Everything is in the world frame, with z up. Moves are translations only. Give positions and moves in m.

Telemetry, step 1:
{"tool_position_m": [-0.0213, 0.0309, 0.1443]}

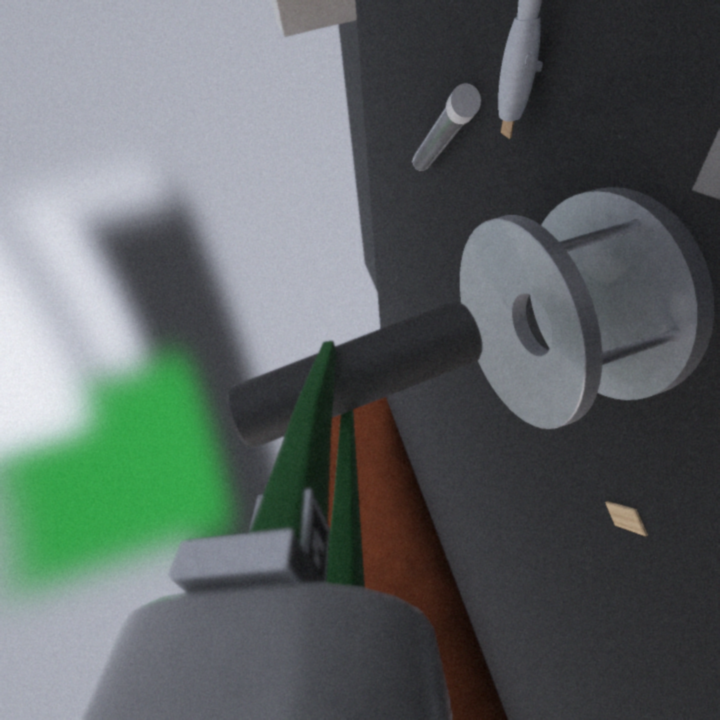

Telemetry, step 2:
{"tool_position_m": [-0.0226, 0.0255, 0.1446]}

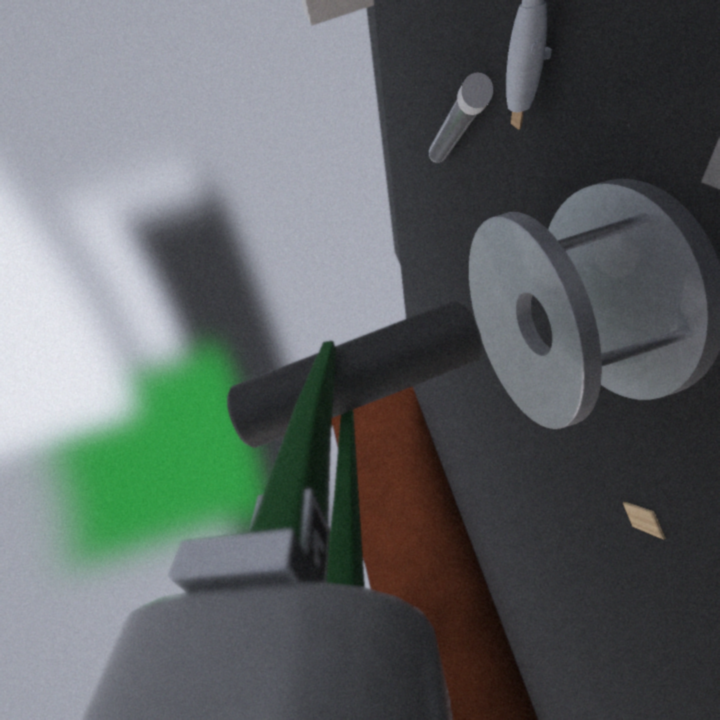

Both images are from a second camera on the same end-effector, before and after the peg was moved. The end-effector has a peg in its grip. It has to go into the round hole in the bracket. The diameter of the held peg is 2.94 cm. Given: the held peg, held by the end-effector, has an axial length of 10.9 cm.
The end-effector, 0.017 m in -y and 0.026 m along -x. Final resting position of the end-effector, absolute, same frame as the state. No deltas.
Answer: [-0.0486, 0.0085, 0.1446]
